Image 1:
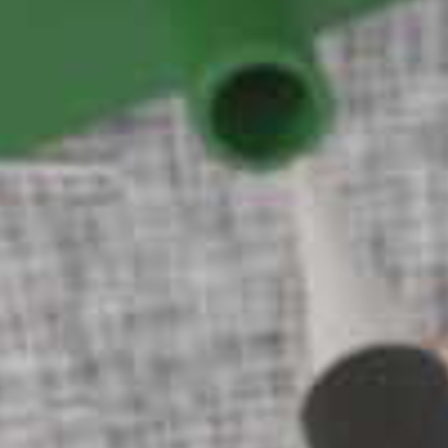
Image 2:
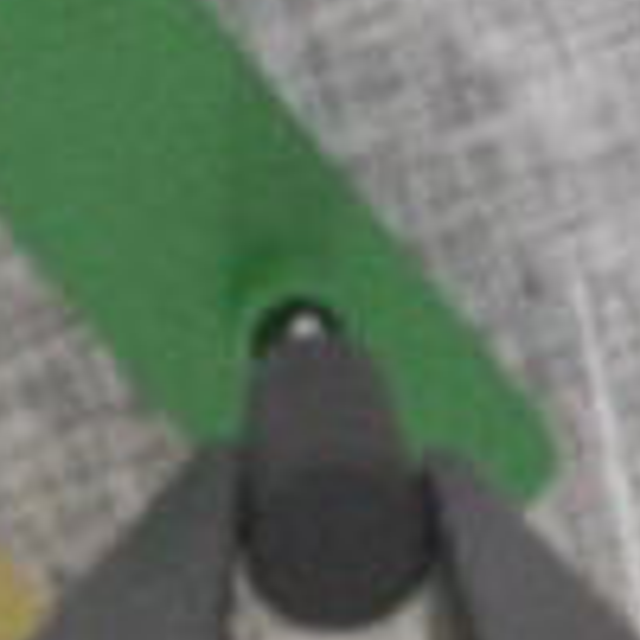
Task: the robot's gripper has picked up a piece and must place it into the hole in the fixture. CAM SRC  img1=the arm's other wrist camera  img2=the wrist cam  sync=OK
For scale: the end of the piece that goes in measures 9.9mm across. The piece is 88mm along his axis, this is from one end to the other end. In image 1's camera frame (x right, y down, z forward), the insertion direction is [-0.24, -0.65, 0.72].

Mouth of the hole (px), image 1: [262, 113]
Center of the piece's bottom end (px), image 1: [303, 166]
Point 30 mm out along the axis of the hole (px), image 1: [309, 279]
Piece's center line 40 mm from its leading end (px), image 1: [380, 405]
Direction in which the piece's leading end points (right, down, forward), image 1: [-0.24, -0.62, 0.75]
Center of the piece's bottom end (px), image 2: [306, 329]
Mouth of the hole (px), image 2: [299, 344]
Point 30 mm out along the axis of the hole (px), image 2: [317, 391]
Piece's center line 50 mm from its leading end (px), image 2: [319, 425]
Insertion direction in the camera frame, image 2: [-0.07, -0.11, 0.99]
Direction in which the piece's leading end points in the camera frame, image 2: [-0.03, -0.12, 0.99]
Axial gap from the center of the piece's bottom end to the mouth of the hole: 9.0 mm
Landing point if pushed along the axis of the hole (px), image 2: [300, 317]
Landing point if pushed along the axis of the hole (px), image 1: [290, 121]
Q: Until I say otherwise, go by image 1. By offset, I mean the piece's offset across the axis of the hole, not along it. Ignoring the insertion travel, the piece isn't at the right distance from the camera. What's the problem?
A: It's too far from the camera.
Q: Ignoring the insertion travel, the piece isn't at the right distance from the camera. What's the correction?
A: Bring it closer to the camera.
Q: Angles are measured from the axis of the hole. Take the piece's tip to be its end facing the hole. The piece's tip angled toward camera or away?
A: away
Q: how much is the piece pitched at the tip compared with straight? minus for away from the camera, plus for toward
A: -2°
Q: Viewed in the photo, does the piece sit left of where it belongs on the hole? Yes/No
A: No
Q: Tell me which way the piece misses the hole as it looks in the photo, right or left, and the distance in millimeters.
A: Right, 2.4 millimeters
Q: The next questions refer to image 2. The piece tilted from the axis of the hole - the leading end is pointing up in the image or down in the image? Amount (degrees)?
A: Up, 1 degree
